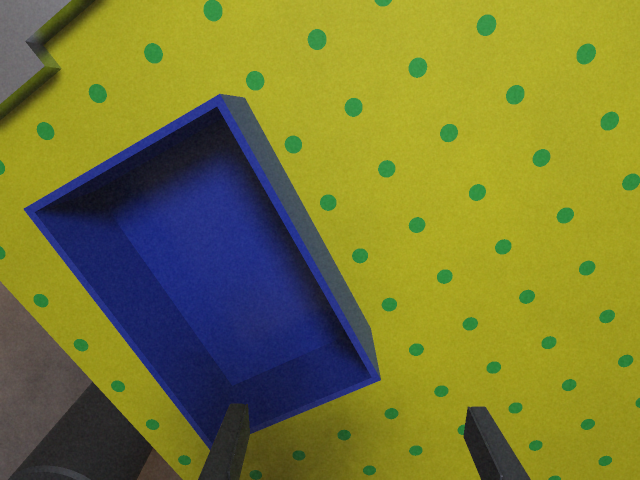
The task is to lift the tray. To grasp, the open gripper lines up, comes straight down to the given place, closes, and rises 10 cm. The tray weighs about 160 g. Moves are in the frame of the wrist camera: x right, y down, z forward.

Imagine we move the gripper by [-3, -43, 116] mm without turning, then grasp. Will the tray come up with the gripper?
Yes.

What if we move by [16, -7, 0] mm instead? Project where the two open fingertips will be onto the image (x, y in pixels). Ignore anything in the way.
[297, 397] and [513, 400]

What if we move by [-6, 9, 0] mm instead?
[230, 446] and [446, 449]

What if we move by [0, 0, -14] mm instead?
[240, 440] and [482, 443]

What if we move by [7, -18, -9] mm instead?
[265, 372] and [499, 374]

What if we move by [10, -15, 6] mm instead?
[282, 366] and [489, 368]

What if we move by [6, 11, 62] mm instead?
[284, 383] and [429, 385]

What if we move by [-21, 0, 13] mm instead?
[196, 402] and [391, 404]

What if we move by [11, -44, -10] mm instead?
[279, 289] and [514, 290]
